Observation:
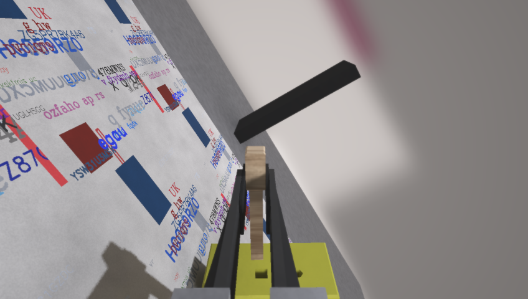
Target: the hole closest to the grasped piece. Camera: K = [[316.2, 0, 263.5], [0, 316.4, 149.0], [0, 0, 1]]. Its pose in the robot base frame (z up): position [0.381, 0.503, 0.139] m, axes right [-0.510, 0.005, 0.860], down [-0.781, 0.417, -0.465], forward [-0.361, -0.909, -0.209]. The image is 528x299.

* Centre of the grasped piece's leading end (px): (257, 255)
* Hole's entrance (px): (261, 273)
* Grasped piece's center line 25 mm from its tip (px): (256, 225)
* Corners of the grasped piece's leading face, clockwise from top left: (251, 251), (263, 251), (263, 260), (251, 260)
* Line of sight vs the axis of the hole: 44 degrees
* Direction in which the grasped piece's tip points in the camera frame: [0.00, 0.91, 0.42]
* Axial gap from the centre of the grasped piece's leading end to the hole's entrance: 1.85 cm
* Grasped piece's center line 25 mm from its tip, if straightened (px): (256, 225)
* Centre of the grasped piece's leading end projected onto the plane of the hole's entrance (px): (257, 276)

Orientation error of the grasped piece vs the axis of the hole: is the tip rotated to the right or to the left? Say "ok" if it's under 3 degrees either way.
ok

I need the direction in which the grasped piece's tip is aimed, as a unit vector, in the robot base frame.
[-0.86, 0.00, -0.51]

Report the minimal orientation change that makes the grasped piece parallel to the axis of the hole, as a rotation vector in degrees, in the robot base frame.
[0, 0, 0]

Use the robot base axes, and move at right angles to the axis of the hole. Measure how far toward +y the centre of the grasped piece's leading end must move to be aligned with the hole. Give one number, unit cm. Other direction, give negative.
-0.25

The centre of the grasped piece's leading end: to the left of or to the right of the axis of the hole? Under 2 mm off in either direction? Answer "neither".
Left

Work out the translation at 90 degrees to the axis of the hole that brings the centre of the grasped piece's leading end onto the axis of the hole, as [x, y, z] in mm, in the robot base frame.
[-1.3, -2.5, 2.2]

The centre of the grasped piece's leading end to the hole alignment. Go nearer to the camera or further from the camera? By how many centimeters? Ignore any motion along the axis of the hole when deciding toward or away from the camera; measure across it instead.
Further, 0.24 cm

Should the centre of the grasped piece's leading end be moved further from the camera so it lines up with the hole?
Yes
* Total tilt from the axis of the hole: 0 degrees
